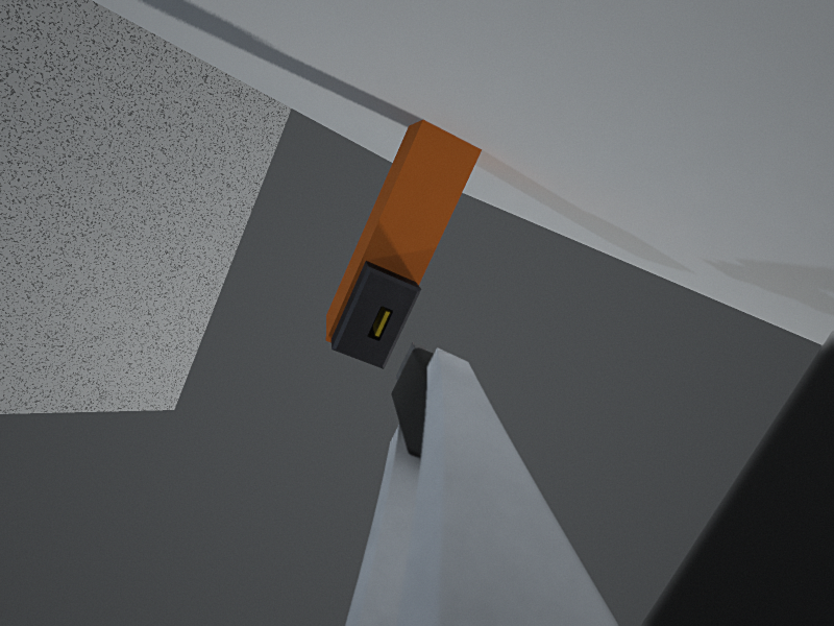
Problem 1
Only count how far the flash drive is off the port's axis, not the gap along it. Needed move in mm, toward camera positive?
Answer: 4.6 mm
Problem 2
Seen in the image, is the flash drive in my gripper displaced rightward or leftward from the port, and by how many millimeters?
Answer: Rightward, 4.9 mm
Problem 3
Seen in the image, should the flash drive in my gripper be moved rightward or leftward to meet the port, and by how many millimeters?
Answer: Leftward, 4.9 mm
